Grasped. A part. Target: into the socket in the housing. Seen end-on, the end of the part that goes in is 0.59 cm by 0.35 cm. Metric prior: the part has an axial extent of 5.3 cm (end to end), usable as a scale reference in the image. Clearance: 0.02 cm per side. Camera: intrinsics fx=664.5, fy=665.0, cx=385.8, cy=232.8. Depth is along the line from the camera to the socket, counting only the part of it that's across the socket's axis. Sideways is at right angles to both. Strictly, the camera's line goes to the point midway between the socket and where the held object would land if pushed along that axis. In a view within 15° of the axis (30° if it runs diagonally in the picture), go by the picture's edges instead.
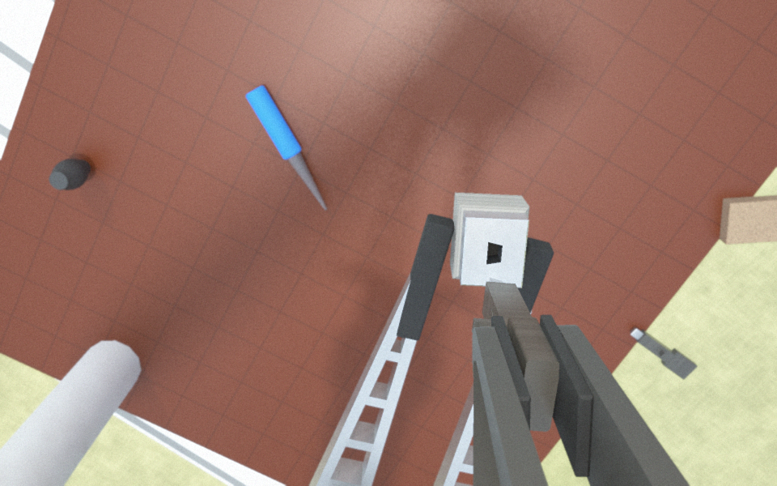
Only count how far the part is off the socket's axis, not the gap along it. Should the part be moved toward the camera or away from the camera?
toward the camera

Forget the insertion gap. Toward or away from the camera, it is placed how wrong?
Too far away from the camera

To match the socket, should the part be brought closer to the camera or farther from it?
Closer

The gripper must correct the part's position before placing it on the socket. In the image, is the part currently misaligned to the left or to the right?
To the left
